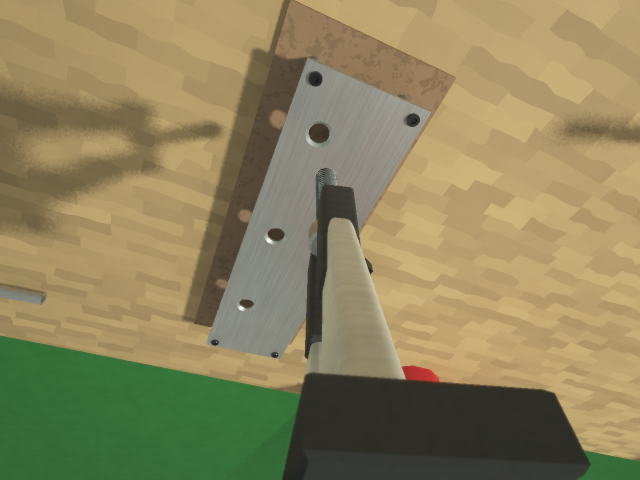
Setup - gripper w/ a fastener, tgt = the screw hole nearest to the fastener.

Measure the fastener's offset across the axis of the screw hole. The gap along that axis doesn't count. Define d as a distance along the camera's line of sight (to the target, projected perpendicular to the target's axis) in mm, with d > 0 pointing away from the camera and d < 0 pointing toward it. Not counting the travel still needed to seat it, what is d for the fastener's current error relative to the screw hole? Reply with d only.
2.0
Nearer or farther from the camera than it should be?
farther
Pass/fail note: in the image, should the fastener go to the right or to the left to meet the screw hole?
To the left
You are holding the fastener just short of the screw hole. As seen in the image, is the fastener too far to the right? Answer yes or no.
Yes
